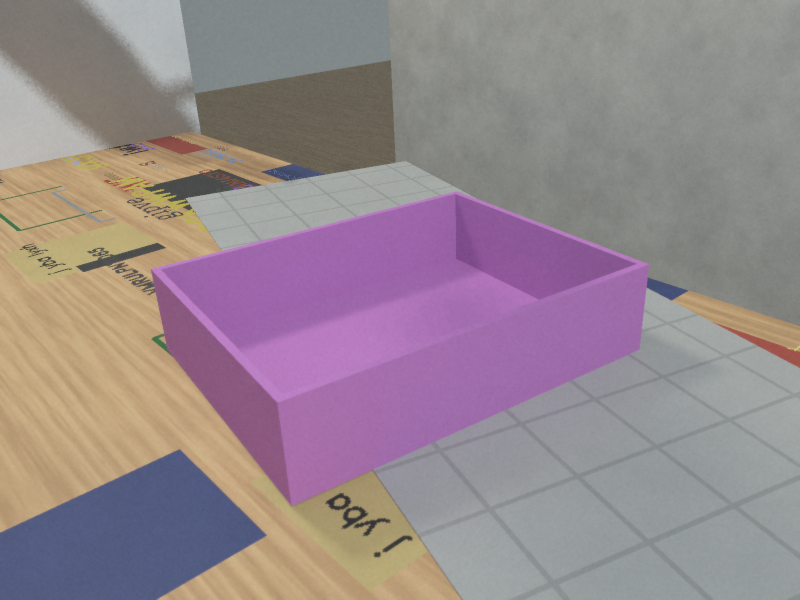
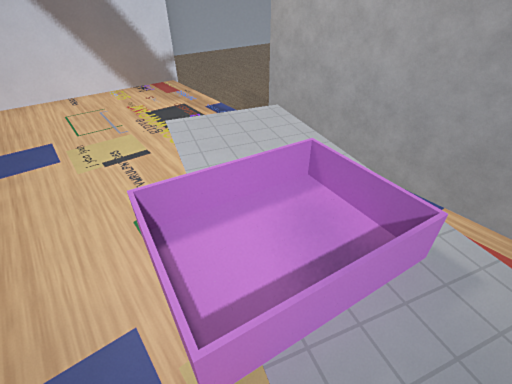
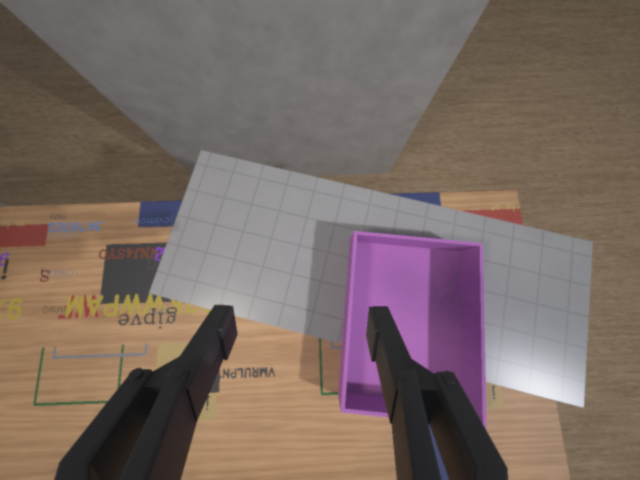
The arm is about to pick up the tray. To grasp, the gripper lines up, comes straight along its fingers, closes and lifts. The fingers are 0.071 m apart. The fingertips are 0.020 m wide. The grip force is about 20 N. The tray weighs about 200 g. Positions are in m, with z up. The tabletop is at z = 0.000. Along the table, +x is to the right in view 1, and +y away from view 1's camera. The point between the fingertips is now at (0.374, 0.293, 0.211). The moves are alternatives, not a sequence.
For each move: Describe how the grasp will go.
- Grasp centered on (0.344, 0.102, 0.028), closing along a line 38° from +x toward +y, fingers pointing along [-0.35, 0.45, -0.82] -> It's held firmly, and lifts cleanly.
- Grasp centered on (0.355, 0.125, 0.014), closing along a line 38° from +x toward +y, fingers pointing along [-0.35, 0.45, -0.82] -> It's held firmly, and lifts cleanly.
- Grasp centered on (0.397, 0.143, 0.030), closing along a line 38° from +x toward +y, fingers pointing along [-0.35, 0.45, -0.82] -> A finger hits the tray on the way in.
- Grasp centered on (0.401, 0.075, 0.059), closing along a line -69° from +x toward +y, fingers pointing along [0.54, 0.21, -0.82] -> The fingers miss it, and close on air.
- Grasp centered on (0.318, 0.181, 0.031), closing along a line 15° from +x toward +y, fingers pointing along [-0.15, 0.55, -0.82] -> It's held firmly, and lifts cleanly.
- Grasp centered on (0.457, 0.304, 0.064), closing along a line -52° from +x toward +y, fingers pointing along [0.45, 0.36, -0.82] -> The fingers miss it, and close on air.
